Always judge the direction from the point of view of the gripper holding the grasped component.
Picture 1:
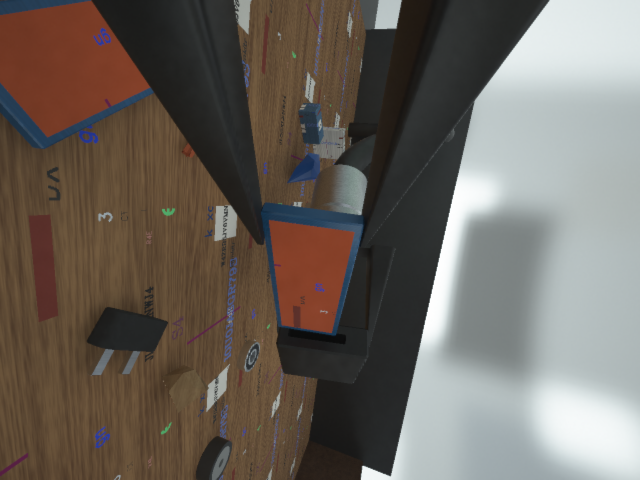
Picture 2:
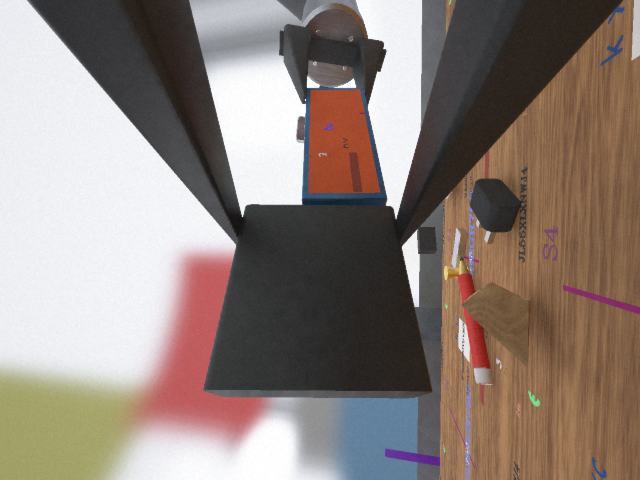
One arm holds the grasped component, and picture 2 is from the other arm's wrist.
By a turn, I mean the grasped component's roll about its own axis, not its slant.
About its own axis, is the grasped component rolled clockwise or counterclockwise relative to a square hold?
Clockwise
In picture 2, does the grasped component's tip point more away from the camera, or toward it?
Toward
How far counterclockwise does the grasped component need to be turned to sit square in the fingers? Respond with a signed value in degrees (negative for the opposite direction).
8
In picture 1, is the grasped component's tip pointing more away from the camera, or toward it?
Away
